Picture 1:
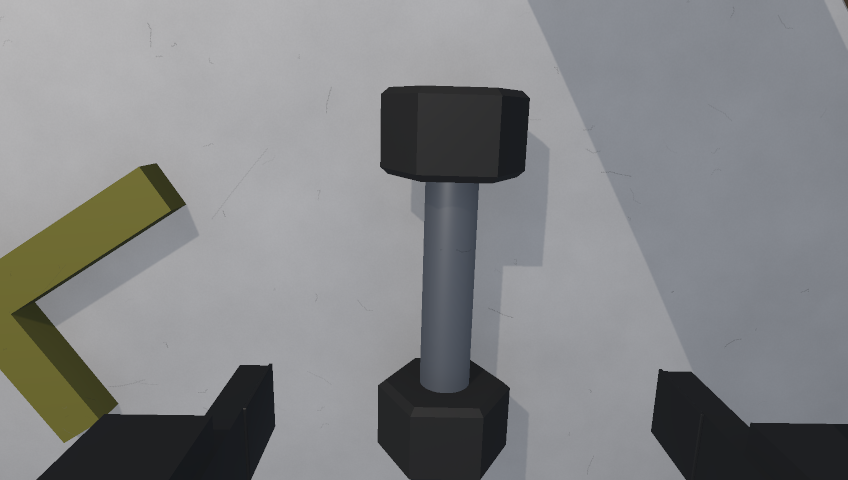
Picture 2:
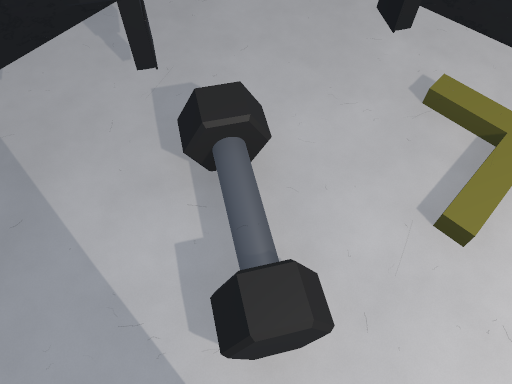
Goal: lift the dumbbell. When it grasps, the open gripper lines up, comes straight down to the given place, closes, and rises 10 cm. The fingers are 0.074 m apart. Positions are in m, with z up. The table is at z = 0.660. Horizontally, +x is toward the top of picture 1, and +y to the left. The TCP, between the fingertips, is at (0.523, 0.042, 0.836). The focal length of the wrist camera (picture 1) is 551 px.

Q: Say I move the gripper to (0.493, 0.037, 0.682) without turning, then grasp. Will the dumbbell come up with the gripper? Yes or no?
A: Yes

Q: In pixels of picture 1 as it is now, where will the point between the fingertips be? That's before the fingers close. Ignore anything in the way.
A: (449, 290)
